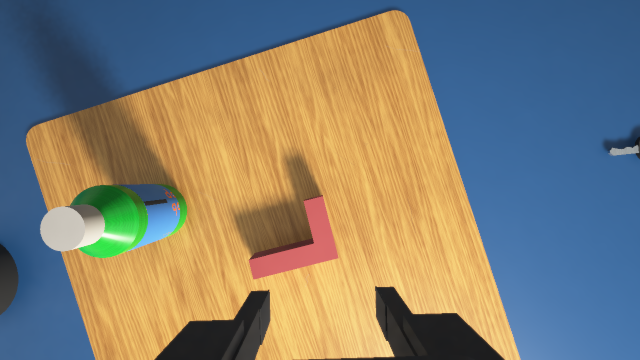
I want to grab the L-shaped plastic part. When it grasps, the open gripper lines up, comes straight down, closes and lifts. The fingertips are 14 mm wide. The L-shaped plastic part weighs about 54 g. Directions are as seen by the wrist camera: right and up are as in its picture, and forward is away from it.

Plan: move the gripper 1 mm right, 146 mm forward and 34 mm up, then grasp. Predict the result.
It's held firmly, and lifts cleanly.

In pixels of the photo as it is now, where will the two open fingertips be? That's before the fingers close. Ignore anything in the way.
[297, 204] and [347, 203]
